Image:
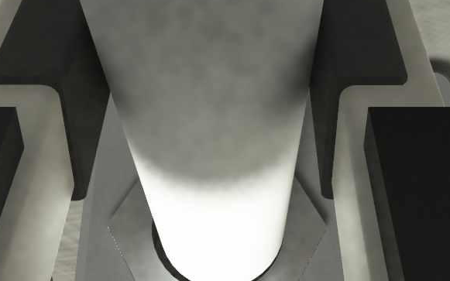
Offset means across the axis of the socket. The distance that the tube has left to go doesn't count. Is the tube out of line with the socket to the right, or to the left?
right

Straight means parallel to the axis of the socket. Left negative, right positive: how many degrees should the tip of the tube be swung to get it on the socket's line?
-3°

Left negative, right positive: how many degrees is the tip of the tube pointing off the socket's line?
3°

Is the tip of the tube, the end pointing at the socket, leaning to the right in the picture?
Yes

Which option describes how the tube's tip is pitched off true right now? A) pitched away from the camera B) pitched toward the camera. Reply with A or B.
A

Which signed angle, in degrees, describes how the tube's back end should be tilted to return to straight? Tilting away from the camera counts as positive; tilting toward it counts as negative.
+2°

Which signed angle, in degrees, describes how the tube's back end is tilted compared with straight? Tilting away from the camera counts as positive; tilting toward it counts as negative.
-2°
